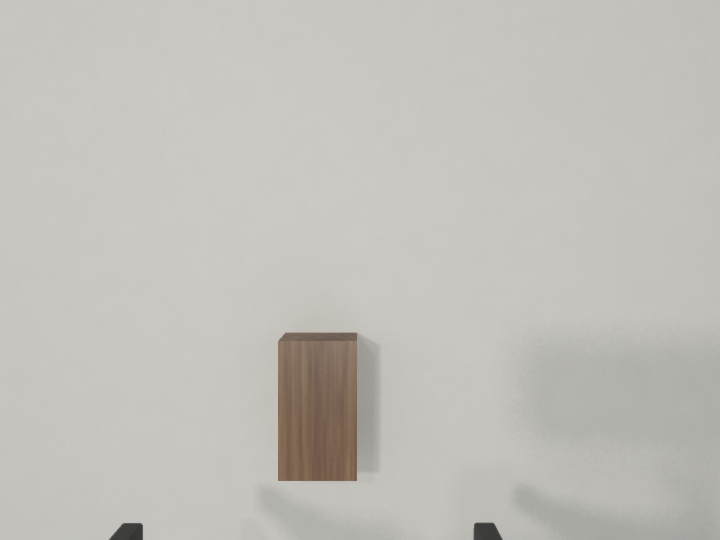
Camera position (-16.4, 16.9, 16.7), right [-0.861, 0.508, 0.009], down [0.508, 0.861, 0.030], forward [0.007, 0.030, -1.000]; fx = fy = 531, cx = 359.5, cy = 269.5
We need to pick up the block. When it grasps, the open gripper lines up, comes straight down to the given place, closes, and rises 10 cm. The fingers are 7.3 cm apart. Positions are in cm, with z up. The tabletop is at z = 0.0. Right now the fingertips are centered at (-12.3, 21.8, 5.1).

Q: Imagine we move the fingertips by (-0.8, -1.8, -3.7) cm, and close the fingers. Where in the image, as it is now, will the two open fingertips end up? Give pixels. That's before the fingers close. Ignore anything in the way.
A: (187, 404) and (437, 404)

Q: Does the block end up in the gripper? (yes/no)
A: yes

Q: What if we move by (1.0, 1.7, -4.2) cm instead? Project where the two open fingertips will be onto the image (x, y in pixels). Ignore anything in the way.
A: (201, 527) and (442, 526)

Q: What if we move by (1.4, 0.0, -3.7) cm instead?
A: (152, 494) and (403, 494)

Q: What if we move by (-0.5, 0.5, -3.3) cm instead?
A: (214, 480) and (470, 480)

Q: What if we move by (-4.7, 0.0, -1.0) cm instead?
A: (327, 417) and (632, 417)

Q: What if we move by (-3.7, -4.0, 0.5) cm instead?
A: (187, 301) and (534, 301)

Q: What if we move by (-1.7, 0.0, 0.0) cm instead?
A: (208, 499) and (538, 499)
